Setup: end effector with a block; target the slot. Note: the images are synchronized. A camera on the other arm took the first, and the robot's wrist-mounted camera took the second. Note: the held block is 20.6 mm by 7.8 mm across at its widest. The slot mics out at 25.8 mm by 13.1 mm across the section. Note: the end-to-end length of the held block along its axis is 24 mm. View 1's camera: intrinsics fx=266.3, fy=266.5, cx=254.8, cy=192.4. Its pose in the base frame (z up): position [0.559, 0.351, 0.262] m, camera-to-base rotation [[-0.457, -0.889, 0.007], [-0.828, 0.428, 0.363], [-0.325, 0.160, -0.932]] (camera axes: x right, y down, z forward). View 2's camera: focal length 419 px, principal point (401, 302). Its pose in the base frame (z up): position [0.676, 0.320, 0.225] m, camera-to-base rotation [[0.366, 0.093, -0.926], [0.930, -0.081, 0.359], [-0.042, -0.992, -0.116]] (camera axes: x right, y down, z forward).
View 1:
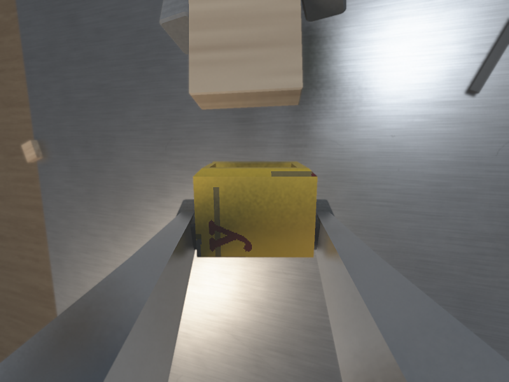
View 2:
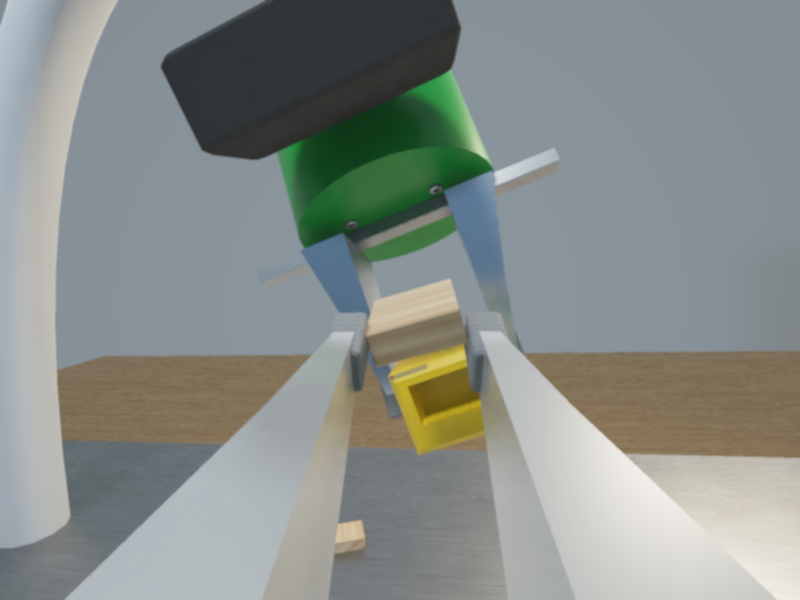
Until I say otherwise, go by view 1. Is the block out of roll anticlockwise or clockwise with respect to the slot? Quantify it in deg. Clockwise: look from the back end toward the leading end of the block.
clockwise, 5°
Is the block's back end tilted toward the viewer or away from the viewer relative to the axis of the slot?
away
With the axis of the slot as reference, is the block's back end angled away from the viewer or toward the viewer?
away
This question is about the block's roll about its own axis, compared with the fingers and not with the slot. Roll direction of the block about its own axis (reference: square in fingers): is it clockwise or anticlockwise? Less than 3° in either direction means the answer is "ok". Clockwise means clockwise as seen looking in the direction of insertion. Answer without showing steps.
anticlockwise
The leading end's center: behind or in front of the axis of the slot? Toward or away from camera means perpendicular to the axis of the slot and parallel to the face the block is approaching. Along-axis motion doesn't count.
in front
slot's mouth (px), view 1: (253, 165)
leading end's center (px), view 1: (247, 100)
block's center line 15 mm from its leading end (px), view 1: (246, 25)
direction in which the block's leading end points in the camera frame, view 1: [0.01, 1.00, -0.05]
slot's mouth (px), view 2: (454, 393)
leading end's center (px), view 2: (416, 303)
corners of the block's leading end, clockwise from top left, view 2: (374, 300), (450, 278), (458, 305), (383, 326)
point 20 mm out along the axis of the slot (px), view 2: (453, 416)
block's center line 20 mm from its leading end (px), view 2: (416, 332)
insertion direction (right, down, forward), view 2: [0.14, -0.09, 0.99]
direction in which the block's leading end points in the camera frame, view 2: [0.03, -0.32, 0.95]
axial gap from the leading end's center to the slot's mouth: 0.0157 m
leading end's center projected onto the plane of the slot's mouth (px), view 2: (421, 298)
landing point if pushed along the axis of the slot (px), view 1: (247, 180)
